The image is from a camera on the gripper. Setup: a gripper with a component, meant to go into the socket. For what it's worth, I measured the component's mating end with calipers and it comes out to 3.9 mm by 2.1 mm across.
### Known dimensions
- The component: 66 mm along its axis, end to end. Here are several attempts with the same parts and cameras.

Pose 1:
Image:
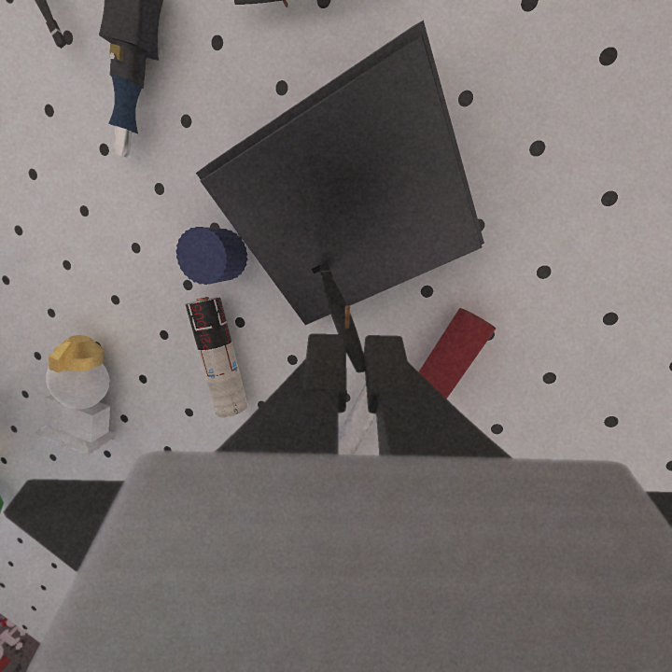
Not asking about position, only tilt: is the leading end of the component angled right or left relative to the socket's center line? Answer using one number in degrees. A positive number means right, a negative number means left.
-11.0
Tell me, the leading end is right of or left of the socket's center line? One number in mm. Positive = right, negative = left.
+2.8
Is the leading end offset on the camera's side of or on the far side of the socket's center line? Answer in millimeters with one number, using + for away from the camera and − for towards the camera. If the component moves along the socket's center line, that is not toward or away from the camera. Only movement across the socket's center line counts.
-1.2
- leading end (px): [323, 268]
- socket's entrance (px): [317, 269]
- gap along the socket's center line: 0.5 mm

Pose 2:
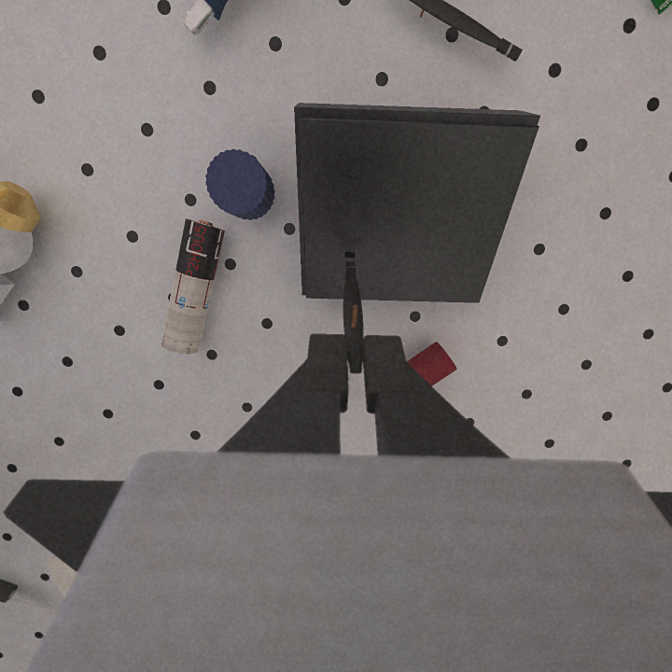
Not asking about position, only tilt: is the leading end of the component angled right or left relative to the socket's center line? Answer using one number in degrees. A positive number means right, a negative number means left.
0.0
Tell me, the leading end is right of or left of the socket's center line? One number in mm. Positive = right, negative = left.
0.0
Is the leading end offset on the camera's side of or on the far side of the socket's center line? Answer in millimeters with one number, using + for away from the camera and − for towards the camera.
0.0
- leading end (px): [350, 263]
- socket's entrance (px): [349, 255]
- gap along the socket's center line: 8.5 mm

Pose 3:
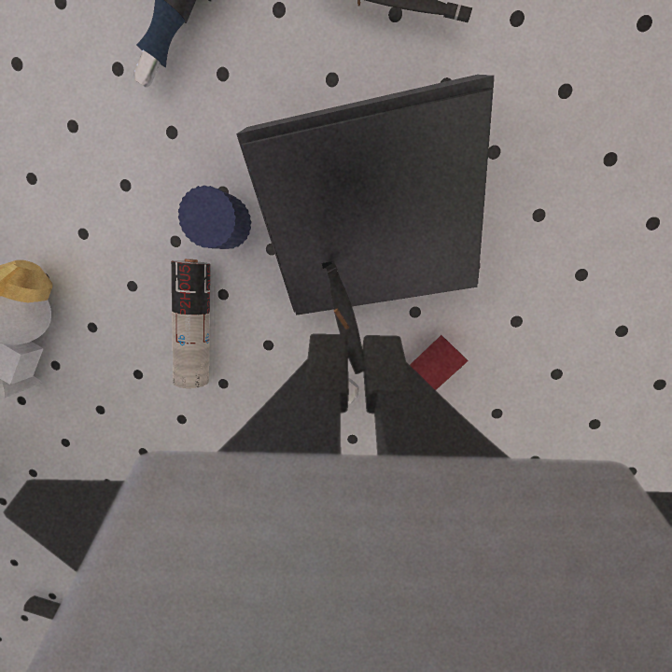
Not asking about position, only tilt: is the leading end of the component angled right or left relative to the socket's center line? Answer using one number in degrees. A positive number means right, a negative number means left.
-8.0
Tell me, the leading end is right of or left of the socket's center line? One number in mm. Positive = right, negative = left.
+1.8
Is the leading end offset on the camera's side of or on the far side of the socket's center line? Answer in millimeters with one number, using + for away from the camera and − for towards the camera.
-0.8
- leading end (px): [331, 266]
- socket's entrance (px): [327, 265]
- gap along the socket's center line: 2.8 mm

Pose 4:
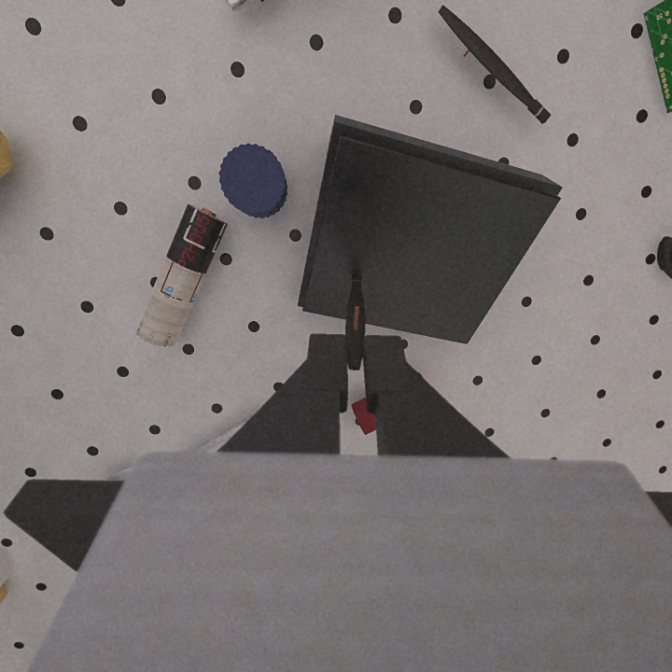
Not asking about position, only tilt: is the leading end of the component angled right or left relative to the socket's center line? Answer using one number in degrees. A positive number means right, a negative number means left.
+1.9
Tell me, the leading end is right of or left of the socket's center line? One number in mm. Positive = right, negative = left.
-0.1
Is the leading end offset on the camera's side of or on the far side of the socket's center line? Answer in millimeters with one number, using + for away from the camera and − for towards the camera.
-0.1
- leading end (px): [356, 278]
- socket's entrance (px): [356, 278]
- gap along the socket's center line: 0.4 mm

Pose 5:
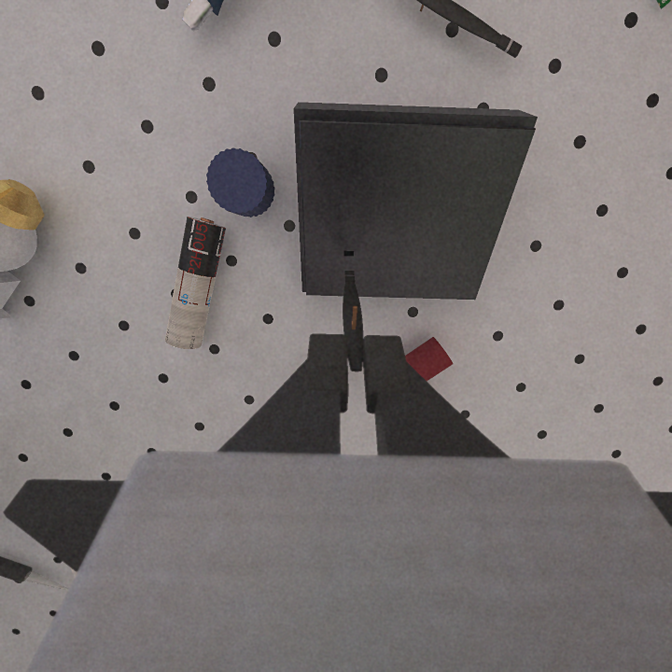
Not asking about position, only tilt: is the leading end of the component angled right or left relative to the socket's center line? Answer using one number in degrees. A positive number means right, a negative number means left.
-0.8
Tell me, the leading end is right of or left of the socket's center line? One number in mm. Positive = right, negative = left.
-0.1
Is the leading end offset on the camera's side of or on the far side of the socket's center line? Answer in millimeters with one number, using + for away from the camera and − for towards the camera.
+3.0
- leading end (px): [349, 272]
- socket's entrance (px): [348, 253]
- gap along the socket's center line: 12.1 mm

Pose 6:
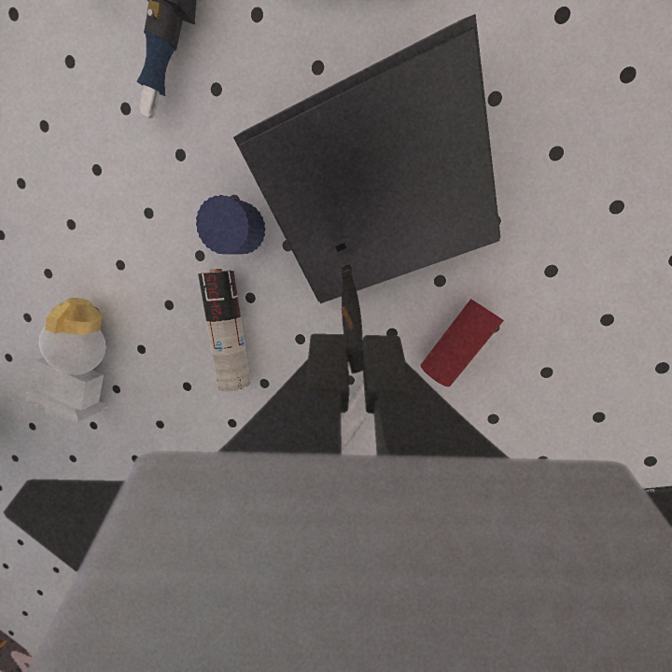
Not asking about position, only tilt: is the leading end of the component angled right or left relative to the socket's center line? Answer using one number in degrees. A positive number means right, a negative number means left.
-1.4
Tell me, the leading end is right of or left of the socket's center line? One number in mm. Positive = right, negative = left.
+2.2
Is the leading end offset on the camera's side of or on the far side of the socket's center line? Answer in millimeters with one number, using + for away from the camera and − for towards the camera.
+5.7
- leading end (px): [346, 267]
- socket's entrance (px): [341, 247]
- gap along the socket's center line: 8.3 mm

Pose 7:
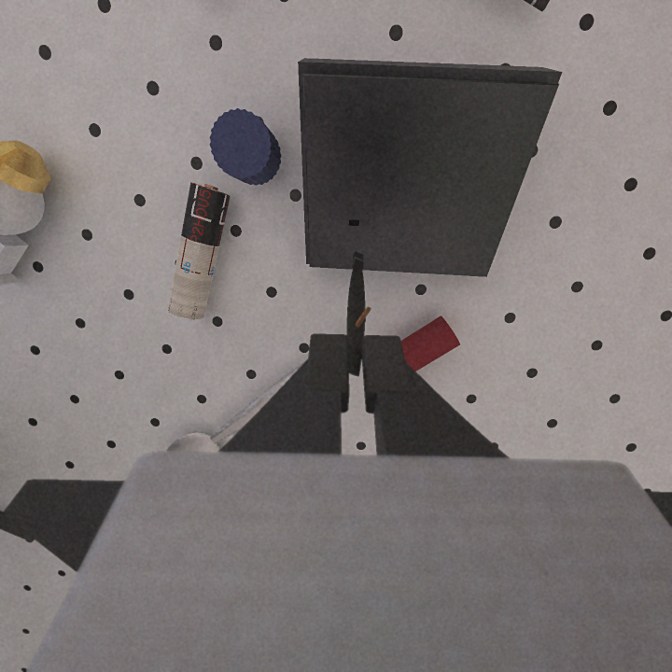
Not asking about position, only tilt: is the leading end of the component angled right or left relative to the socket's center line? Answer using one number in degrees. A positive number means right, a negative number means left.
-0.1
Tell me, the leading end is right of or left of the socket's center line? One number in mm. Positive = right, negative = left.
+2.6
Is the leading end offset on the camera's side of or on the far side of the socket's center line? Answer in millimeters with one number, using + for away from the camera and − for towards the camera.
+7.2
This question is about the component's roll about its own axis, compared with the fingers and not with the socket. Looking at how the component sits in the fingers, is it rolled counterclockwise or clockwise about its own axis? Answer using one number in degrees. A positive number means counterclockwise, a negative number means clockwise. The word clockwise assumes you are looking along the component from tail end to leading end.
-23.3
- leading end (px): [358, 254]
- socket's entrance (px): [354, 222]
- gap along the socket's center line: 14.9 mm

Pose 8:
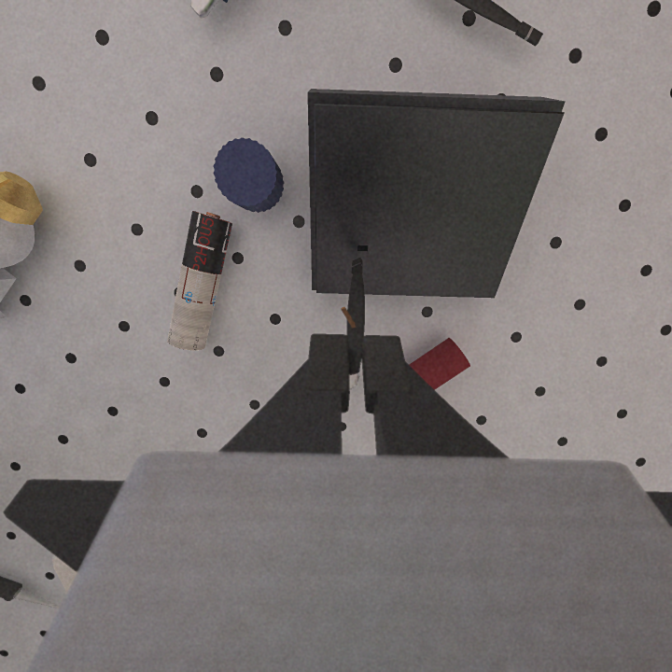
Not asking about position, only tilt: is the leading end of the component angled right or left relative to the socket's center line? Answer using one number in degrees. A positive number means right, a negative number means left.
+3.0
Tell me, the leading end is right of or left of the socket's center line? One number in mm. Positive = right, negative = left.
-2.8
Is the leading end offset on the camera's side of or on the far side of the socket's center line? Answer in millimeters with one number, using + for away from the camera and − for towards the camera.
+2.7
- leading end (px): [357, 260]
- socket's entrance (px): [362, 248]
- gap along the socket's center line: 5.8 mm
